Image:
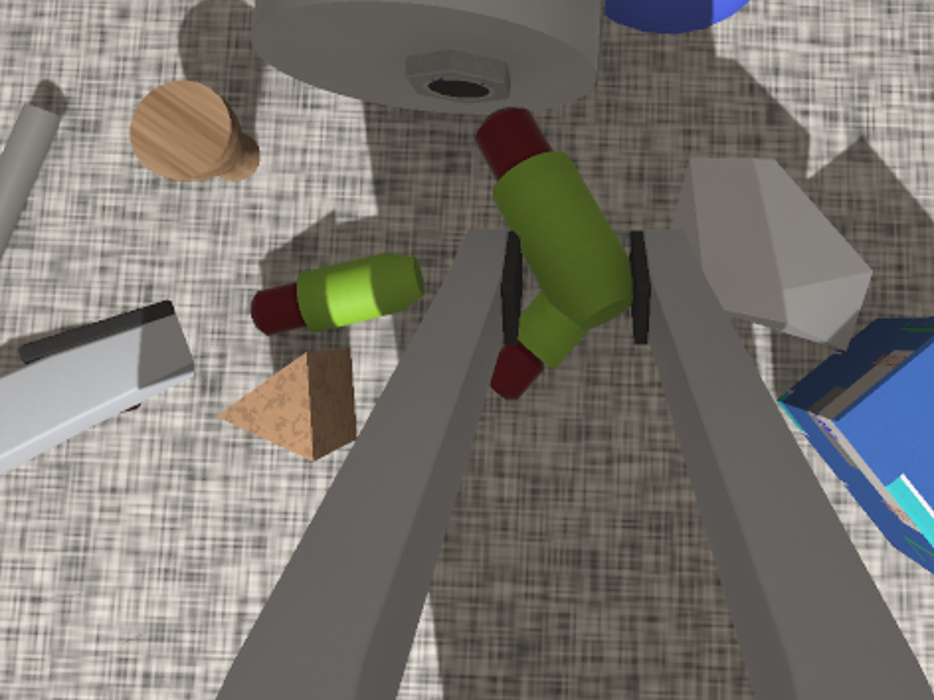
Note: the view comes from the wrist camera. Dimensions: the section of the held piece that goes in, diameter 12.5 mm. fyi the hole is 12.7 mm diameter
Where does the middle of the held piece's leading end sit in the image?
(499, 121)
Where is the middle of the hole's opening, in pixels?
(458, 89)
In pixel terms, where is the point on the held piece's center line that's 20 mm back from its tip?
(546, 203)
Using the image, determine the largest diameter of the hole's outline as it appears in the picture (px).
62
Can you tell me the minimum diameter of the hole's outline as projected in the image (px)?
17
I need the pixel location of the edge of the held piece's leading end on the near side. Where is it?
(497, 109)
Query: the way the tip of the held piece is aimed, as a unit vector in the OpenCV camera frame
[-0.47, -0.82, 0.33]
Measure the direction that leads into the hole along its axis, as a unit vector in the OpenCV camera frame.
[0.06, -0.99, 0.12]
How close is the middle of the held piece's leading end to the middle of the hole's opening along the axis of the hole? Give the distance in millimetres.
8 mm
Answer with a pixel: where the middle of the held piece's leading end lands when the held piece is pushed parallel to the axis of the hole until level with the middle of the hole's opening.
(502, 80)
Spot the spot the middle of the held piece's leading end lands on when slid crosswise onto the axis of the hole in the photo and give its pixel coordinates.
(455, 128)
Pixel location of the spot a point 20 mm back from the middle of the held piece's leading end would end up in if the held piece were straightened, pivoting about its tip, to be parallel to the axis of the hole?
(492, 222)
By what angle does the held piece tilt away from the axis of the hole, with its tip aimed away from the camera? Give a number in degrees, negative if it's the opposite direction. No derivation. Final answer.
20
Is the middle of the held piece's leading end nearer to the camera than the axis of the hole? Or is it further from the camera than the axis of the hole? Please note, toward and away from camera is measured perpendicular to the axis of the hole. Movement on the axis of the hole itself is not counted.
Nearer
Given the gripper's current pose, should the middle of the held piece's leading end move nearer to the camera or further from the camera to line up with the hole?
Further
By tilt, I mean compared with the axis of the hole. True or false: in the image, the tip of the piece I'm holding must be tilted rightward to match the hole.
True
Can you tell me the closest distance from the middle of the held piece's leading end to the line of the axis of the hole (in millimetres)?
12
